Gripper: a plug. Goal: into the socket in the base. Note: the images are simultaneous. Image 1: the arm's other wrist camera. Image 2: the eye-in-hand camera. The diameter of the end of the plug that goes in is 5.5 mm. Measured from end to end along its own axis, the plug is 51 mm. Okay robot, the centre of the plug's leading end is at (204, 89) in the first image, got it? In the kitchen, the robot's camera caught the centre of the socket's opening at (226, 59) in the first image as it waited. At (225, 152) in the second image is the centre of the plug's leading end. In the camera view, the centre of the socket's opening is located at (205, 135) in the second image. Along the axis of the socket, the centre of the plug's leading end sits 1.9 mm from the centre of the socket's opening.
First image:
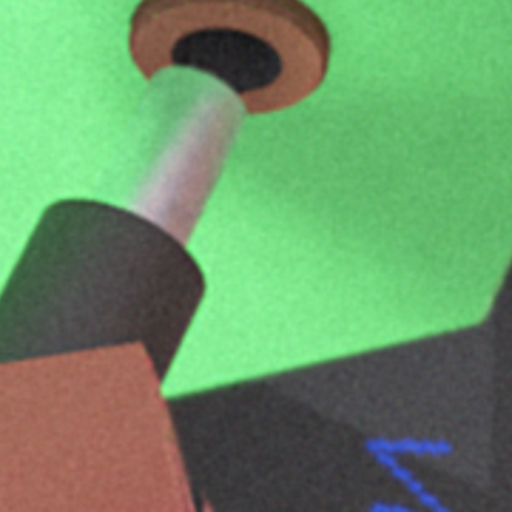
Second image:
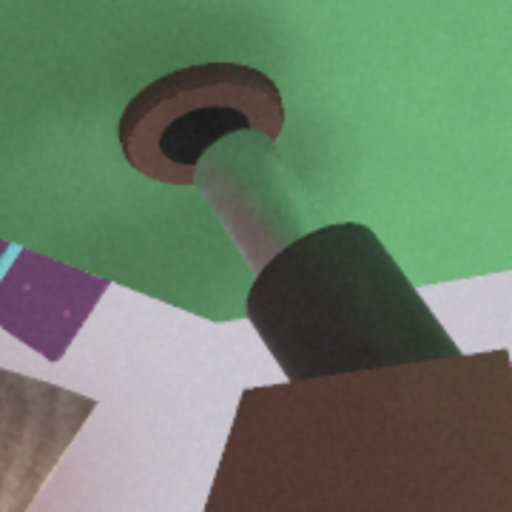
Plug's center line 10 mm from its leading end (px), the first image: (129, 239)
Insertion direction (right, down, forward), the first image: [0.21, -0.77, 0.61]
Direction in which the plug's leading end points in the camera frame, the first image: [0.46, -0.72, 0.52]
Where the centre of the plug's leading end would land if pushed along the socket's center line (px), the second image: (219, 129)
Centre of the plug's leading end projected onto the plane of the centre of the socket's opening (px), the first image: (208, 60)

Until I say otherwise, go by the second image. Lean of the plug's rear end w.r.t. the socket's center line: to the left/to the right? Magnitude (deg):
15 deg right

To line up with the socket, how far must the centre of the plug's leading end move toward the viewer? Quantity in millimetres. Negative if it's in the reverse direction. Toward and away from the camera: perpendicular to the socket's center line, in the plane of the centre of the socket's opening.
-0.2

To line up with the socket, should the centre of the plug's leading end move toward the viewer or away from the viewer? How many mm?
0.2 mm away

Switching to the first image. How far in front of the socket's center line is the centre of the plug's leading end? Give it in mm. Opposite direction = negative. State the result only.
-0.3

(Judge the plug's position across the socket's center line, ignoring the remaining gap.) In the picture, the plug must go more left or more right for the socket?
More right

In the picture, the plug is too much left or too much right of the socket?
Too much left
